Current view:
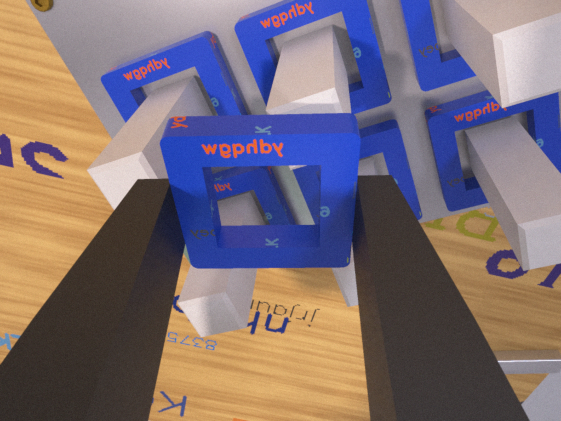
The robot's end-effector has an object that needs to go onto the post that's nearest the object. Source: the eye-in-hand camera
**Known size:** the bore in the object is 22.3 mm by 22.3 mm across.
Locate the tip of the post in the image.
(311, 133)

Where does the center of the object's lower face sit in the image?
(266, 187)

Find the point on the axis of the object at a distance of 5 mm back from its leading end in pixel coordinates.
(265, 203)

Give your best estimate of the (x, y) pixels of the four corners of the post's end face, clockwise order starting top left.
(272, 116), (330, 97), (348, 150), (293, 166)

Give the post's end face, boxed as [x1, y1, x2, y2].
[272, 97, 348, 166]

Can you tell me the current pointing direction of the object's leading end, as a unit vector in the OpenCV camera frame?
[0.02, -0.68, 0.73]

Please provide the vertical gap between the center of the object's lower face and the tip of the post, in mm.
4

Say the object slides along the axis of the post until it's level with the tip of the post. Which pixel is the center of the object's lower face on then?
(268, 177)

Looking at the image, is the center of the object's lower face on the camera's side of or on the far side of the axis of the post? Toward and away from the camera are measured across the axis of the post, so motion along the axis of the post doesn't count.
Far side

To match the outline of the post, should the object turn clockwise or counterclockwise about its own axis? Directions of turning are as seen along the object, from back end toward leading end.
Counterclockwise

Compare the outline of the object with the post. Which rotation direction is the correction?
Counterclockwise

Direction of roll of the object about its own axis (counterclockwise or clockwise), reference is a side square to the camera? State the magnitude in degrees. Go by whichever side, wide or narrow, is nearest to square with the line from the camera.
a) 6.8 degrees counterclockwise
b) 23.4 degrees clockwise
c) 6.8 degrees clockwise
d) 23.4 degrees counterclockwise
a

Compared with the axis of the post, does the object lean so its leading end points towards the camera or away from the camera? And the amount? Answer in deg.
7.7 degrees towards

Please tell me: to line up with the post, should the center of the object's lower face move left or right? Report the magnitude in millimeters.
8 mm right

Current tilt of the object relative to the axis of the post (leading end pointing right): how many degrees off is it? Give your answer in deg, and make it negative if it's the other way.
-3.8

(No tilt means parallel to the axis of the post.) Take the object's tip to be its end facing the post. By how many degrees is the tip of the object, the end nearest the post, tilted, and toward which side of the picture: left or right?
3.8° to the left
